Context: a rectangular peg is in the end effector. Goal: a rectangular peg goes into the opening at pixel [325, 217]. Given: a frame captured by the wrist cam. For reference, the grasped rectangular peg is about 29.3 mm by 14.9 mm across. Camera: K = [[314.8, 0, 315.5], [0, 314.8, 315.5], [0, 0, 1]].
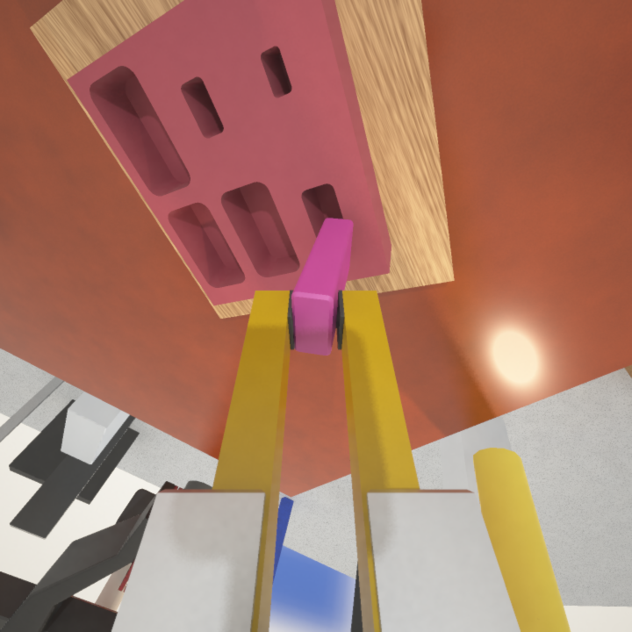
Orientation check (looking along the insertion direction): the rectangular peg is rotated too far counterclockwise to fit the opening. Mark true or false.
False

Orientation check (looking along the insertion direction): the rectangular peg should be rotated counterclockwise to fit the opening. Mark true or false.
True

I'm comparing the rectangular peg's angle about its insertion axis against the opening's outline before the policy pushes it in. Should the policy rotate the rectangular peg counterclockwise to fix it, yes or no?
Yes.

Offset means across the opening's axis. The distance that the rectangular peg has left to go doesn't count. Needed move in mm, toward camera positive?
8.8 mm

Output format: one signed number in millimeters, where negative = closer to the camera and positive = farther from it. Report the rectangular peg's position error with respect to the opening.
8.8

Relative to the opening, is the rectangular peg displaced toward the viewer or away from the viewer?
Away from the viewer

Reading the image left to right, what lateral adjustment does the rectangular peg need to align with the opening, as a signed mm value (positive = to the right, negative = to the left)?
-11.4 mm

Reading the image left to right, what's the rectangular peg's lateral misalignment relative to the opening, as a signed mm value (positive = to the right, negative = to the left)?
+11.4 mm
